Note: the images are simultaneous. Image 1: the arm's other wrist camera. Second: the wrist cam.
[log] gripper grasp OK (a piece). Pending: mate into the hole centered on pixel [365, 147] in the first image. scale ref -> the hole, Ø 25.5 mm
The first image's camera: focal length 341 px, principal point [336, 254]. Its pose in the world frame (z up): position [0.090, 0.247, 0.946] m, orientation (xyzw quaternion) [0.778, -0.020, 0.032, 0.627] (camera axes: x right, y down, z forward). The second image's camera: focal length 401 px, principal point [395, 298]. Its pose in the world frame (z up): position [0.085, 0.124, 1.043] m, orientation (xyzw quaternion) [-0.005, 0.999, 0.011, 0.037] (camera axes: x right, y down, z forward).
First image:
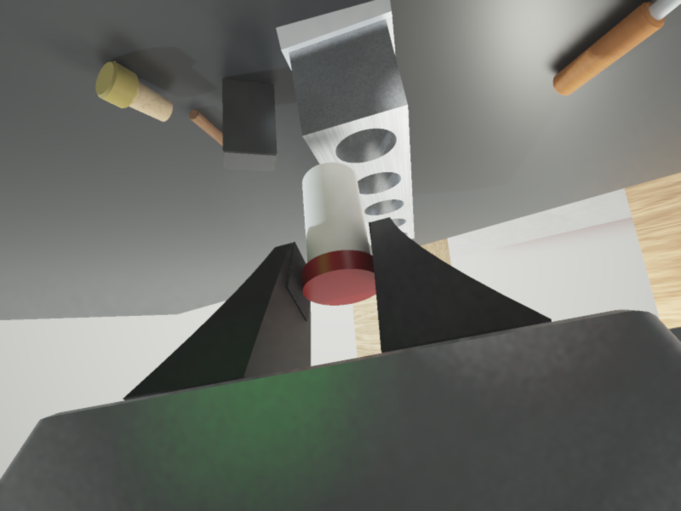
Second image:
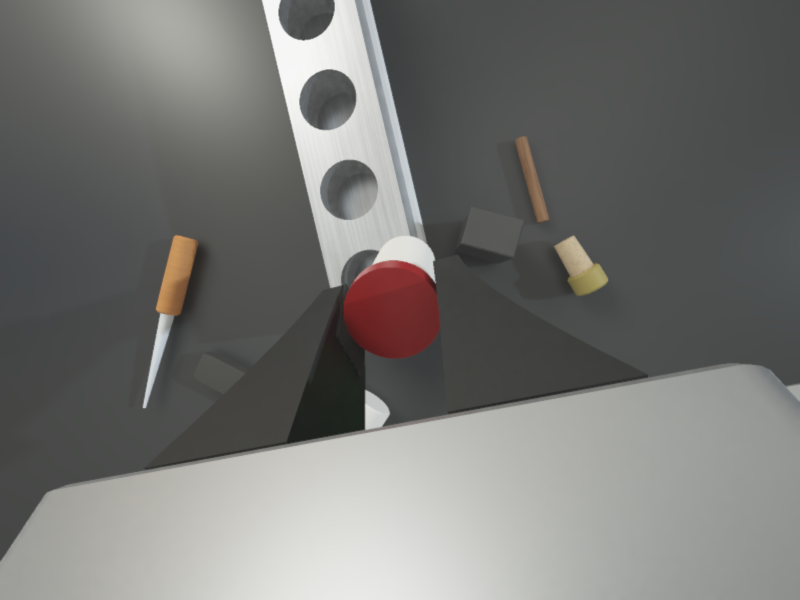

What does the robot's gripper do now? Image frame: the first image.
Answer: Tilt the piece's rear end 19° away from the viewer, pivoting on its tip. Shift the piece 17.5 mm to the right and 3.9 mm toward the viewer. Then guide it straight in.
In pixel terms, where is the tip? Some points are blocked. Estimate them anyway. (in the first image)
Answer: [329, 181]
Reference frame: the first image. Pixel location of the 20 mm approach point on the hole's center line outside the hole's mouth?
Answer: [375, 191]
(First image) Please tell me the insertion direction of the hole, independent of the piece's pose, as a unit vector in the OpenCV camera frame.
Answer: [-0.17, -0.96, 0.23]
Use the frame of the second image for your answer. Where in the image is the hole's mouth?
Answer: [369, 279]
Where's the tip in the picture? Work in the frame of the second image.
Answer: [406, 264]
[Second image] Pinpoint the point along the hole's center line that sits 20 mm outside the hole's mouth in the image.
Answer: [357, 279]
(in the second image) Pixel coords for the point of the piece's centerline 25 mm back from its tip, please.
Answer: [400, 284]
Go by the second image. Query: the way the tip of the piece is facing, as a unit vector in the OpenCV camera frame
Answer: [0.10, -0.36, 0.93]
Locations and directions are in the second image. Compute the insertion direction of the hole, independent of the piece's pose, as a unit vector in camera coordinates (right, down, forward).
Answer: [0.17, -0.04, 0.99]
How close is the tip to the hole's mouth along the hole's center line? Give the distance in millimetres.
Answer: 9.6 mm
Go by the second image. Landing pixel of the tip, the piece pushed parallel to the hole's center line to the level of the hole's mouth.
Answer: [409, 265]
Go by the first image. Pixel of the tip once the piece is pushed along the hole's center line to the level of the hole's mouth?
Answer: [325, 160]
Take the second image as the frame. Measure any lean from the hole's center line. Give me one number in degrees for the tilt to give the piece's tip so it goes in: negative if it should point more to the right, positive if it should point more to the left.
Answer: -3°
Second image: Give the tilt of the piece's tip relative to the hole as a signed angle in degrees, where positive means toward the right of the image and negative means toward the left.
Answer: -3°
